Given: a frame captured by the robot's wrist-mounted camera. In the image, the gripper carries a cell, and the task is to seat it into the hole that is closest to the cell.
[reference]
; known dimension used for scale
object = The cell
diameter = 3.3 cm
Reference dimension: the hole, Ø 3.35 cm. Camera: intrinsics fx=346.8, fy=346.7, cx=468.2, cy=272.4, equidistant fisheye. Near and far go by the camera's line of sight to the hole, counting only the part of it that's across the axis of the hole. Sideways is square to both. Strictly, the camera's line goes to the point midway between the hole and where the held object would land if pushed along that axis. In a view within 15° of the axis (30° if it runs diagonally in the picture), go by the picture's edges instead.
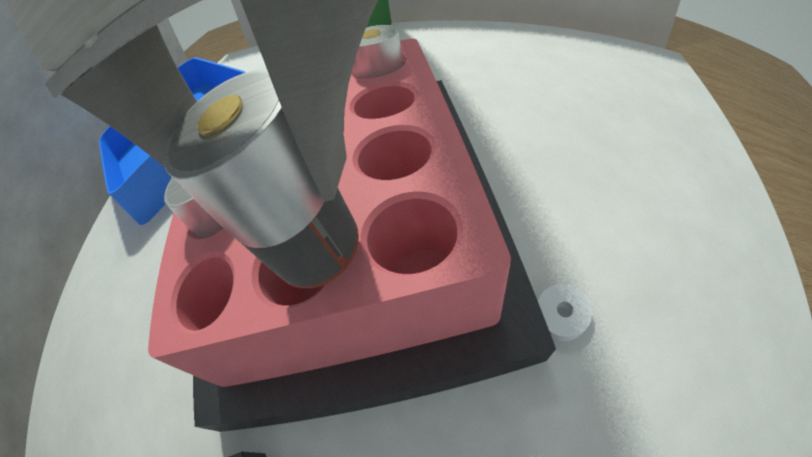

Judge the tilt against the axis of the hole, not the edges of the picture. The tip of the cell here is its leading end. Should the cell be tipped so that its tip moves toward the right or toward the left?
Its tip should move toward the left.
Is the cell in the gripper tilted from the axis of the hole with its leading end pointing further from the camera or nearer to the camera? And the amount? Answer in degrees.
Further, 5°
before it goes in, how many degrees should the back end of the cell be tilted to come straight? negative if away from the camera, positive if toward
-5°
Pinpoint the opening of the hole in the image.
(292, 261)
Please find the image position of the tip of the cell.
(314, 244)
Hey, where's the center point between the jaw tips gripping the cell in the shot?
(278, 185)
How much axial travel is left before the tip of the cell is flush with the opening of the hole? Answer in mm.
7.1 mm
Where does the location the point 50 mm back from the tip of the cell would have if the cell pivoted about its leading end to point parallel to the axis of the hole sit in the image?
(246, 133)
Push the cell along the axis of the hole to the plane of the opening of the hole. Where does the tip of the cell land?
(321, 254)
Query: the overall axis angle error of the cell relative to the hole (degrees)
6°
